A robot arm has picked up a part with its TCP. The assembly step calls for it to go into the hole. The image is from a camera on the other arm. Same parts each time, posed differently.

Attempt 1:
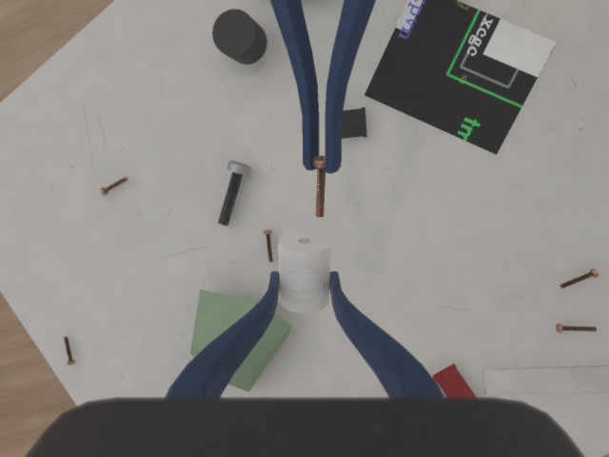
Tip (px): (319, 215)
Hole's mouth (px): (304, 240)
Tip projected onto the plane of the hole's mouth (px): (319, 231)

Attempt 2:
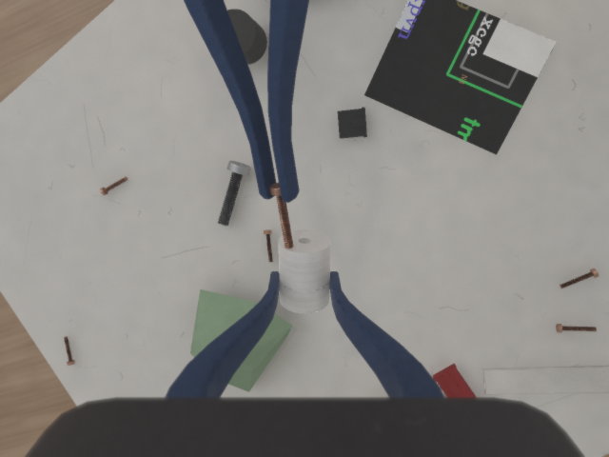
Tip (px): (289, 247)
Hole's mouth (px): (304, 240)
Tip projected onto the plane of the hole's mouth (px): (289, 251)

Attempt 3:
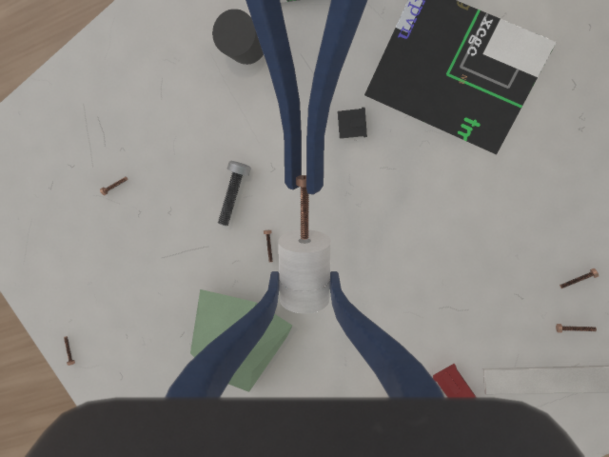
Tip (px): (304, 237)
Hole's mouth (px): (304, 240)
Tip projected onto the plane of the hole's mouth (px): (304, 240)
